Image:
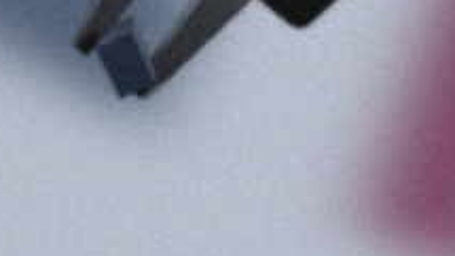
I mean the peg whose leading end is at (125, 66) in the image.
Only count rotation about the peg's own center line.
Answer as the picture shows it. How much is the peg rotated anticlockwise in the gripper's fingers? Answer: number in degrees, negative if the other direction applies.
-26.0
